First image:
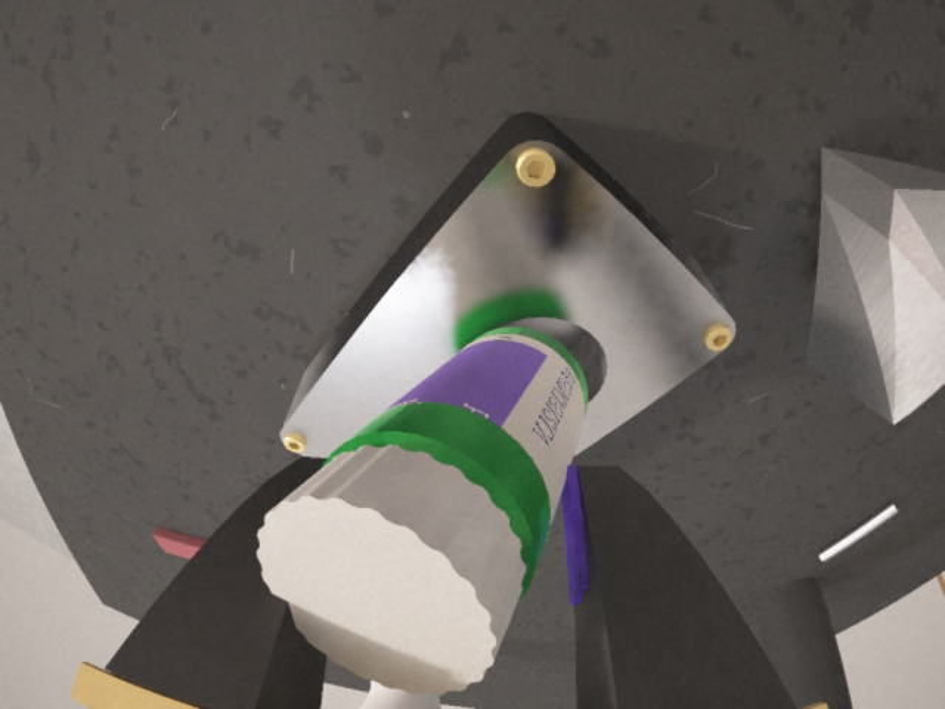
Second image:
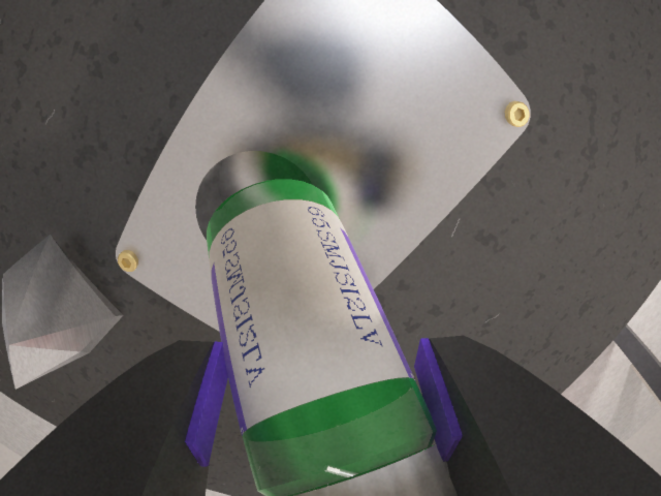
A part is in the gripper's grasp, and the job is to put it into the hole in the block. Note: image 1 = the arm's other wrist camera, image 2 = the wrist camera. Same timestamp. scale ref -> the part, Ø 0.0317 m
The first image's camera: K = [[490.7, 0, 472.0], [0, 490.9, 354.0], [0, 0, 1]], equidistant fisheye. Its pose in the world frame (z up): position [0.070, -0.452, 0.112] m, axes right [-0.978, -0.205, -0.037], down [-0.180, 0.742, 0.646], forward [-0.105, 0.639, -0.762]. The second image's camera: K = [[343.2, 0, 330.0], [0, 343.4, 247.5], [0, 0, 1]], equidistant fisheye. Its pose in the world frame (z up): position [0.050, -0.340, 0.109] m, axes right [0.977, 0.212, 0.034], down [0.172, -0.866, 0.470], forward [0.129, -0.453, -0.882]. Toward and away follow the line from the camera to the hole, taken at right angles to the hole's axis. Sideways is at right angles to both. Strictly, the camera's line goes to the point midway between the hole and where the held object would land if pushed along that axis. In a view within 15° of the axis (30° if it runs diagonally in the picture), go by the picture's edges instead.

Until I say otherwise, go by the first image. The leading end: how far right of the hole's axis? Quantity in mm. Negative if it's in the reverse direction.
-4.5
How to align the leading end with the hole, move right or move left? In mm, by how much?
4.5 mm right
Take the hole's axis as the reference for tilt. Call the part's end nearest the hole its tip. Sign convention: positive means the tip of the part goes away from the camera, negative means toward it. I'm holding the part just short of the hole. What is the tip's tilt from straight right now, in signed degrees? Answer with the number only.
25
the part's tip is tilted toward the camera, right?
no
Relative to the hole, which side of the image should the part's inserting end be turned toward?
Left
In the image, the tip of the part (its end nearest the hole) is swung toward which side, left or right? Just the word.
right
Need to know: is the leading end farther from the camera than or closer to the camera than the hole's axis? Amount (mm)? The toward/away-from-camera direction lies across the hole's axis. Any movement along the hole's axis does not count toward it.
1.1 mm closer
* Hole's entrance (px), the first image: [537, 374]
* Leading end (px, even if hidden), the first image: [519, 392]
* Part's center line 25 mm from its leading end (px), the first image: [487, 439]
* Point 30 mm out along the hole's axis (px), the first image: [546, 476]
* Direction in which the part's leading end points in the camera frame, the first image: [0.32, -0.28, 0.91]
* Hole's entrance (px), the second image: [256, 214]
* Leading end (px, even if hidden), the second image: [270, 225]
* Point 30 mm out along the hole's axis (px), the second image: [231, 275]
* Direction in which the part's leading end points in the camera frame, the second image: [-0.32, -0.74, 0.59]
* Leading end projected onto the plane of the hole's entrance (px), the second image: [273, 215]
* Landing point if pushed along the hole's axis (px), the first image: [519, 372]
